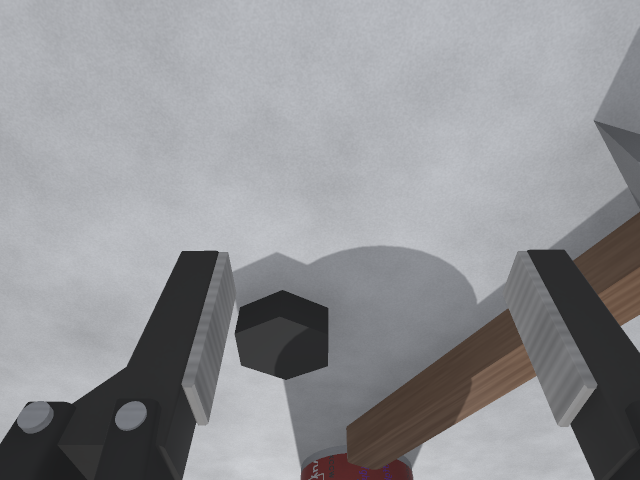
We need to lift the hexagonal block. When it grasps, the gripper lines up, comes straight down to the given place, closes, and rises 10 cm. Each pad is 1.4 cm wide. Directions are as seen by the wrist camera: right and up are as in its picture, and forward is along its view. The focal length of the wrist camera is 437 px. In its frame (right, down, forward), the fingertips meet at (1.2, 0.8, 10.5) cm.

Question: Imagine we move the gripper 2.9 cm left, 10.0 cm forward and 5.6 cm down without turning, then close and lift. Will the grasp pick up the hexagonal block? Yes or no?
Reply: No

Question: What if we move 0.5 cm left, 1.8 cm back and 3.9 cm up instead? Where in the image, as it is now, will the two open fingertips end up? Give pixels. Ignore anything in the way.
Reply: (187, 82) and (520, 78)
